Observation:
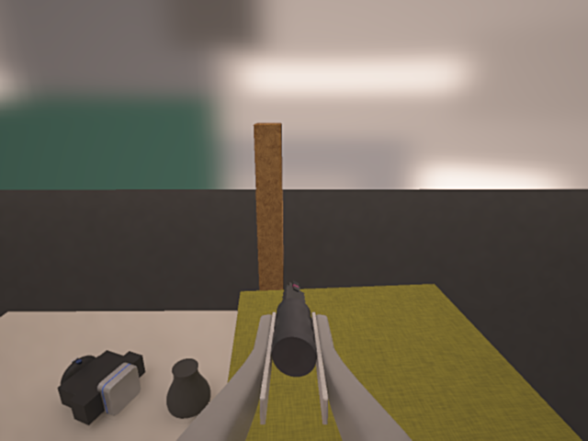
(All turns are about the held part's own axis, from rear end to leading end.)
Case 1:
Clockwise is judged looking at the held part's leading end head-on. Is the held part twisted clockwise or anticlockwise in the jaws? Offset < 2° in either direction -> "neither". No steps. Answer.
Anticlockwise

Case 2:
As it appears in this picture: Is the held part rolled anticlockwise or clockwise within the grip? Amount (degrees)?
26° clockwise

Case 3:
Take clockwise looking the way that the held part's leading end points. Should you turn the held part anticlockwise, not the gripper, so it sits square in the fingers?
Yes

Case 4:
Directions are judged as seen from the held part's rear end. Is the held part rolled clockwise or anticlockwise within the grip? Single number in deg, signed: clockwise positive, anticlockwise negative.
+26
